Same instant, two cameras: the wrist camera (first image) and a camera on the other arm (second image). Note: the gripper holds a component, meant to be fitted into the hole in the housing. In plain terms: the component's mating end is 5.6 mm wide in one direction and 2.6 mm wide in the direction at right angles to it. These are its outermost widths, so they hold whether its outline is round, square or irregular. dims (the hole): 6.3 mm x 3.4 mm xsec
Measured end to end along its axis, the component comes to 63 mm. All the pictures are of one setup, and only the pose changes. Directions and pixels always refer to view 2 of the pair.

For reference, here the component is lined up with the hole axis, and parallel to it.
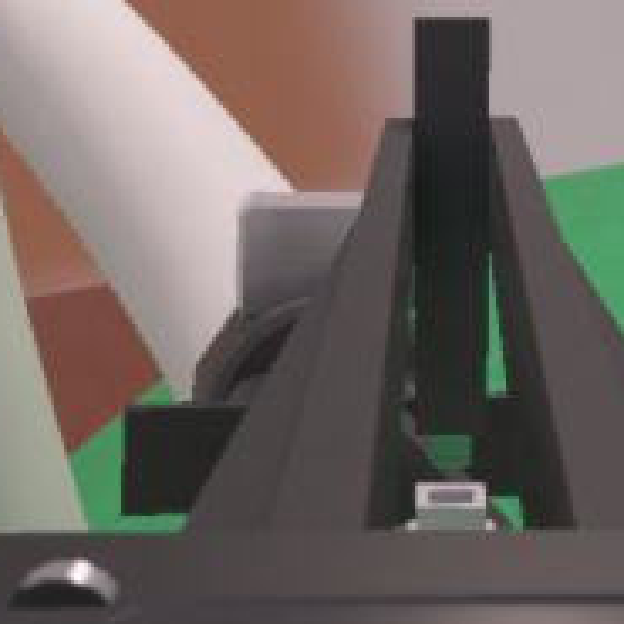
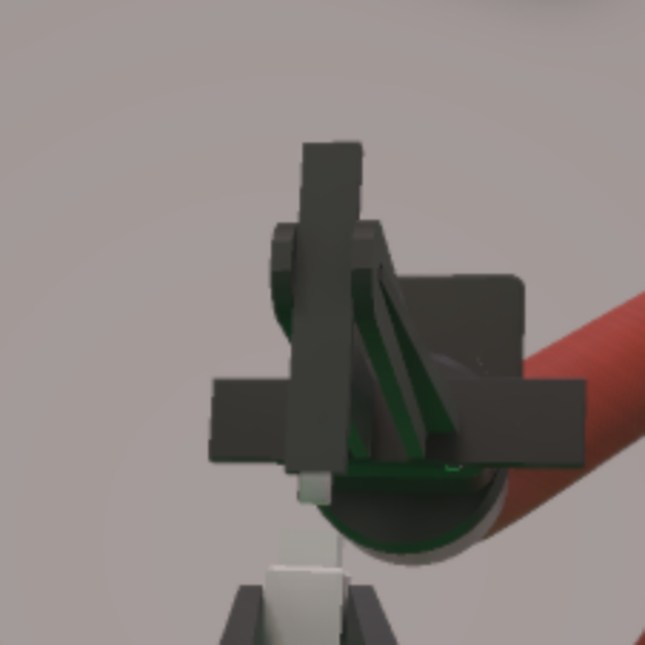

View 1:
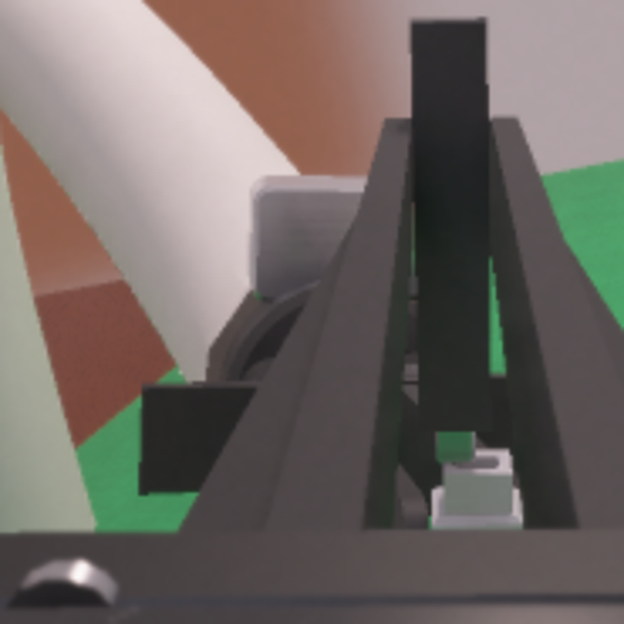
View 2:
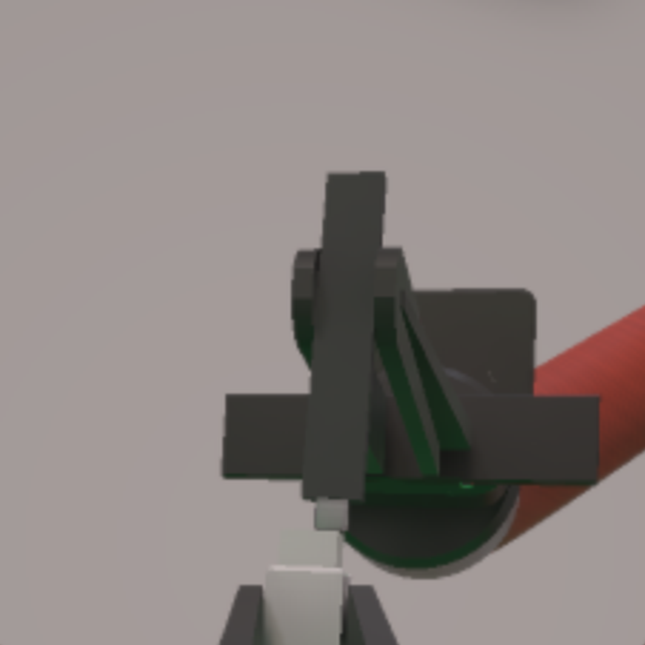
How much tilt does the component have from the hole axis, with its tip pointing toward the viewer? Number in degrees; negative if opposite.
1.9
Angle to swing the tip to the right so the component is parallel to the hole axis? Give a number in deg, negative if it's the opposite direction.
1.3
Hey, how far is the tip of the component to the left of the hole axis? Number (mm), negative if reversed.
-2.9
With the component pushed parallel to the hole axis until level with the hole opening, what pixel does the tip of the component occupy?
(329, 533)
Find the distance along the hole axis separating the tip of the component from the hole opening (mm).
0.5 mm
